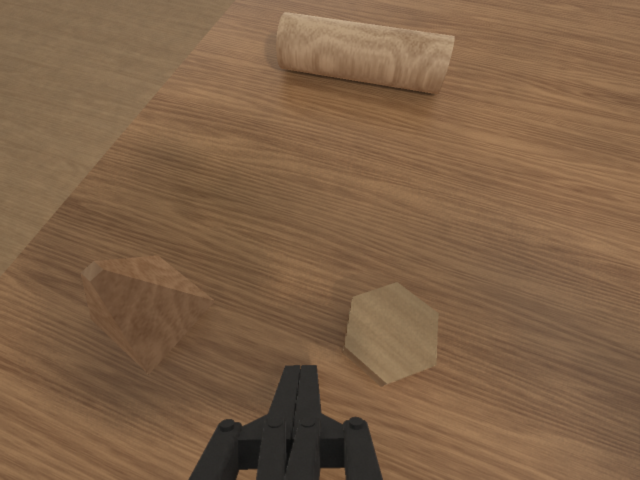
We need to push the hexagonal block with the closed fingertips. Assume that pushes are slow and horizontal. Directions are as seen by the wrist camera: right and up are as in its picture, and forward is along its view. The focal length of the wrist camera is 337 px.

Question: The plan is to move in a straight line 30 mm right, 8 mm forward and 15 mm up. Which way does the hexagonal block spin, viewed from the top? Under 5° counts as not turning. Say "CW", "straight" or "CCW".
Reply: CW
